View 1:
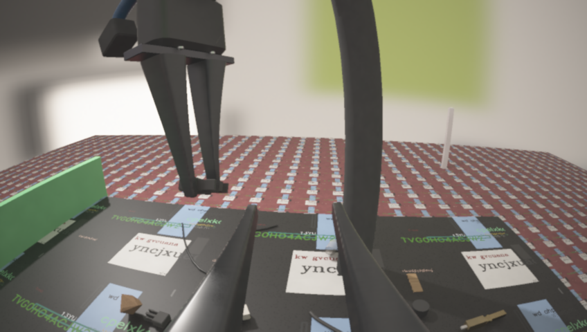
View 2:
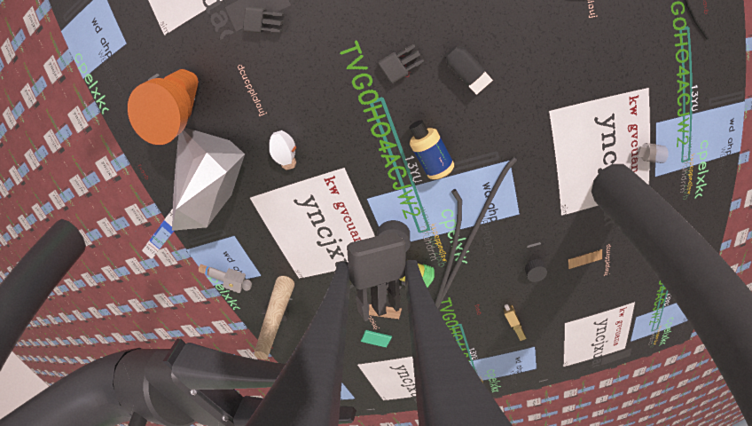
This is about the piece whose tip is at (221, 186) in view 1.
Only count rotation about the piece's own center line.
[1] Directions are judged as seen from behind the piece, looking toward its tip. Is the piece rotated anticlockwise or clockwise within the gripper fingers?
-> Anticlockwise
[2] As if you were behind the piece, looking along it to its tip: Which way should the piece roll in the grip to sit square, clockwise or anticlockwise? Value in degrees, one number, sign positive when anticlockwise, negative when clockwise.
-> -24
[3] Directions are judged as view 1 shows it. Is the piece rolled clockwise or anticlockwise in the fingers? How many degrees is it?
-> Clockwise, 24°
